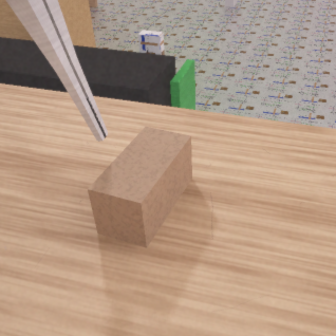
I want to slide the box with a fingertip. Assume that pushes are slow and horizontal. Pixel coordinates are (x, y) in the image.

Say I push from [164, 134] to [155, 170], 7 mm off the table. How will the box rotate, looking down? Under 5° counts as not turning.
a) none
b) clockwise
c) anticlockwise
a

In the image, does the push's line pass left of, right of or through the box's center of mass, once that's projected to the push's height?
Through it

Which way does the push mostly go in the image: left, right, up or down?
down
